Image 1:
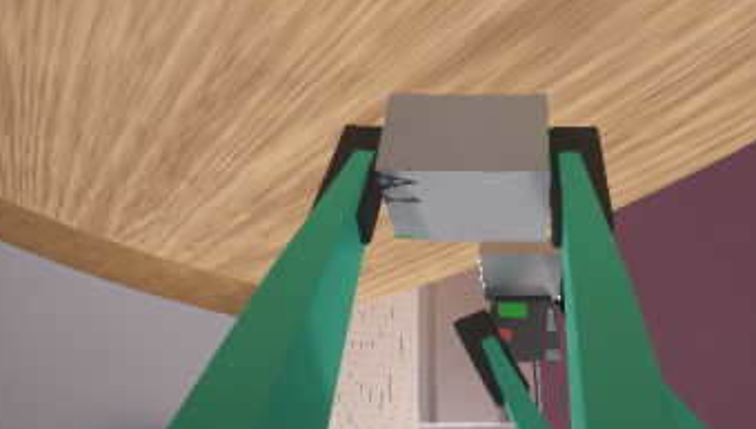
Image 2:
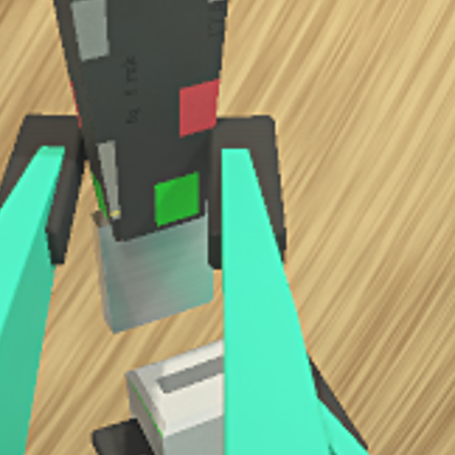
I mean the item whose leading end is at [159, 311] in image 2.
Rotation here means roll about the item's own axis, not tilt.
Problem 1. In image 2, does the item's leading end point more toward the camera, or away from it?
away

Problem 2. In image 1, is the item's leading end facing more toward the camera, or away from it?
toward

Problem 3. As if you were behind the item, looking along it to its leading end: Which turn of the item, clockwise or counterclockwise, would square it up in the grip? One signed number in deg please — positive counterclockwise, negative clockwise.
-27

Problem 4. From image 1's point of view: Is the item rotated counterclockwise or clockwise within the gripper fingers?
clockwise
